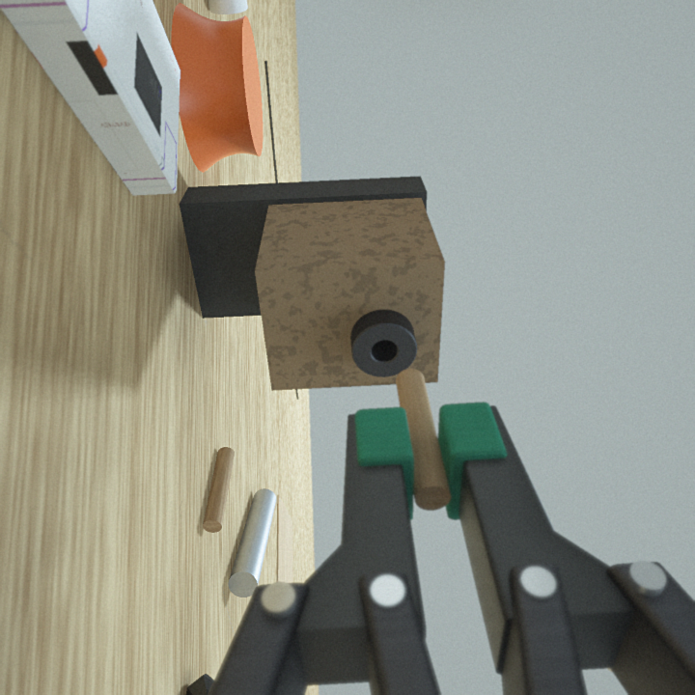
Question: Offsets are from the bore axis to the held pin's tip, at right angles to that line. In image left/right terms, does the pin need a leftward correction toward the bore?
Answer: Yes
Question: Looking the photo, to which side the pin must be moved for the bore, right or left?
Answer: Left
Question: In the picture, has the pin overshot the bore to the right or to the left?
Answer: It has overshot to the right.
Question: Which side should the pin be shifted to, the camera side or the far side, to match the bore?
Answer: The far side, 8.4 mm.
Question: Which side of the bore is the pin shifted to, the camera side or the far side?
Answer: The camera side, 8.4 mm.
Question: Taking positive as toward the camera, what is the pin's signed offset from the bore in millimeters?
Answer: +8.4 mm
